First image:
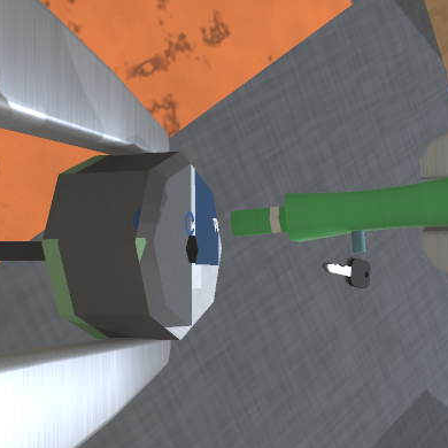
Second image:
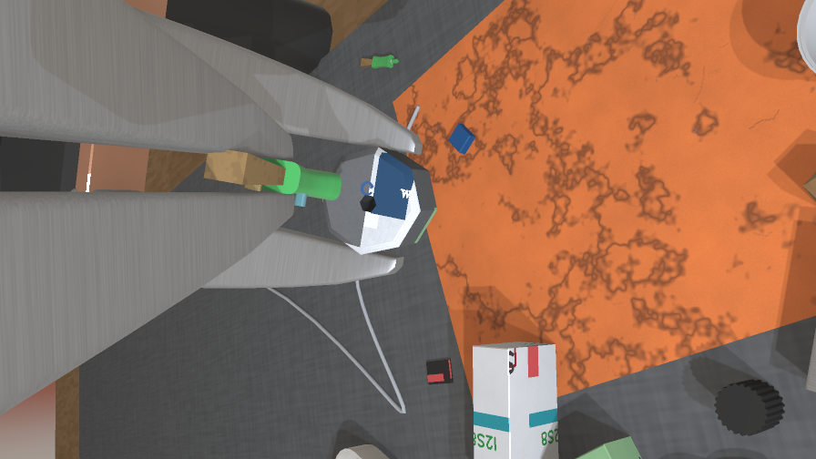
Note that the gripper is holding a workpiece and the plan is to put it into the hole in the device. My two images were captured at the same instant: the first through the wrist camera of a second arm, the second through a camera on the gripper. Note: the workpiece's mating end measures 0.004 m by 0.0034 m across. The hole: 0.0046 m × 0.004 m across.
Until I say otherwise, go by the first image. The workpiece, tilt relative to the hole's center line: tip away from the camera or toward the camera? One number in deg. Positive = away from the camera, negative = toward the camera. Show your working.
Tip at x=234, y=224
20 mm back along its center line: x=376, y=210
If it were straight, that would be at x=374, y=220
The difference has a component of 2.4 px away from the camera
At about 1.39 px/mm, that's 2.4 / 1.39 = 1.7 mm
Its back end leans asin(1.7 / 20) = 5° that way, so its tip points toward the camera
=> -5
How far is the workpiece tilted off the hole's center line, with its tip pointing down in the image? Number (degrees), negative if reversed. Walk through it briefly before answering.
Tip at x=234, y=224
20 mm back along its center line: x=376, y=210
If it were straight, that would be at x=374, y=220
The difference has a component of 11.1 px up in the image
At about 7.46 px/mm, that's 11.1 / 7.46 = 1.5 mm
Its back end leans asin(1.5 / 20) = 4° that way, so its tip points down in the image
=> 4
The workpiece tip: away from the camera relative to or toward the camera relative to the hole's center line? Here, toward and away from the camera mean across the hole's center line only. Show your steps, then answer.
The first image: tip at x=234, y=224, hole at x=192, y=249
The second image: tip at x=332, y=187, hole at x=367, y=203
Let g be the gap along the axis, d the offset away from the first image's camera, and s the offset downward in the first image
s ≈ -3.5 mm
In the first image it looks 5.8 mm out along the axis: 0.92 g + 0.4 d + 0.01 s = 5.8
In the second image it looks 8.5 mm out along the axis: 0.4 g - 0.91 d + 0.15 s = 8.5
Solving: g = 8.9 mm, d = -6.0 mm
=> toward
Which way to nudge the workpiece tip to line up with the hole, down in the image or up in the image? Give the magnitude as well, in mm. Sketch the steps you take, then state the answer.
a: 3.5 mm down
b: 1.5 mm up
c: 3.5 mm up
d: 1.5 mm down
Tip at x=234, y=224, hole at x=192, y=249
Gap along the axis ≈ 9.0 mm
Pushed straight in, it lands at x=174, y=225
Its miss has a component of 23.8 px up in the image
Scale that way ≈ 6.83 px/mm
Offset = 23.8 / 6.83 = 3.5 mm
=> a
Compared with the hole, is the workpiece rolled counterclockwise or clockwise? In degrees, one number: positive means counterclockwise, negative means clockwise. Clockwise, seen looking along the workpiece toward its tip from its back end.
1
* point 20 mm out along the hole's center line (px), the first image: x=321, y=247
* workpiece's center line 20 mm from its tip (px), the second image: x=298, y=180
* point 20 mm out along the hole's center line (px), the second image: x=332, y=204
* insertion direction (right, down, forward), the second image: [0.33, -0.04, 0.94]
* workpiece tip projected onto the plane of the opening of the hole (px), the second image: x=348, y=187
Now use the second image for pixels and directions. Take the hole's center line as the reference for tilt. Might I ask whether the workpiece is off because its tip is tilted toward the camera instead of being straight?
No
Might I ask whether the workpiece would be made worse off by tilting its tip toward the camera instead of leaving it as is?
No
